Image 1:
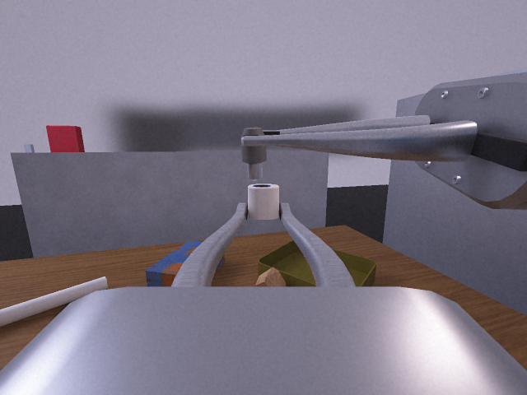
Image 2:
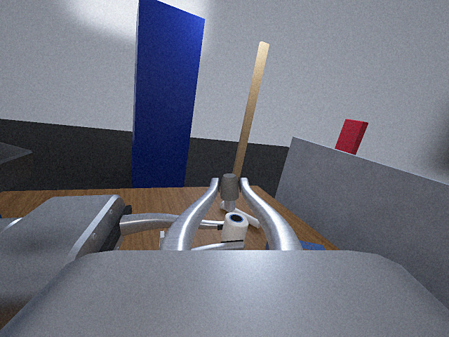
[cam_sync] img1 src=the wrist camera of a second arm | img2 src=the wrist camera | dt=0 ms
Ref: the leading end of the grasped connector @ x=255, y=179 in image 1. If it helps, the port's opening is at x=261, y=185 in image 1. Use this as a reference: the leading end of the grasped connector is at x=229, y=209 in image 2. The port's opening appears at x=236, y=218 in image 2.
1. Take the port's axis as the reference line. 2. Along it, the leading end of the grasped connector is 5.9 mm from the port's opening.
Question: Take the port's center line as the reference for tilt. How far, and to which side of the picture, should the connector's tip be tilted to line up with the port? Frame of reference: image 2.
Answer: 11° to the left
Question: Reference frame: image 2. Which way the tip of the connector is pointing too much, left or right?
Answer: It points too much to the right.
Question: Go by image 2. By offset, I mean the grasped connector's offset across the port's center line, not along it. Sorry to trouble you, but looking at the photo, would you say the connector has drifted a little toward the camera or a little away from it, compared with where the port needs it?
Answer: away
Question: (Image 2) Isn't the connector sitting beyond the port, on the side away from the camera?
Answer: Yes
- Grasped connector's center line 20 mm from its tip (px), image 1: x=254, y=151
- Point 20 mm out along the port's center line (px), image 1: x=261, y=159
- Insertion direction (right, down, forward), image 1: [0.00, 0.98, 0.20]
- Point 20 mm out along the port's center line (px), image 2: x=240, y=199
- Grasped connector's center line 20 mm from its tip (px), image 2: x=229, y=190
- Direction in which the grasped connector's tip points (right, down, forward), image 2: [0.02, 0.95, 0.32]
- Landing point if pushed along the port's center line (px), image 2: x=228, y=215
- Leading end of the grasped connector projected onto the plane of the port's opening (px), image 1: x=255, y=187
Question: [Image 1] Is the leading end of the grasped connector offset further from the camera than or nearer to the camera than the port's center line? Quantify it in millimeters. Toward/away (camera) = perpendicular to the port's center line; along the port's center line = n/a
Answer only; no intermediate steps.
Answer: Nearer, 6.7 mm
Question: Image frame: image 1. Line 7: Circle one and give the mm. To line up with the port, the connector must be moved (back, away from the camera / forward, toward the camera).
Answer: Back, away from the camera, 6.7 mm
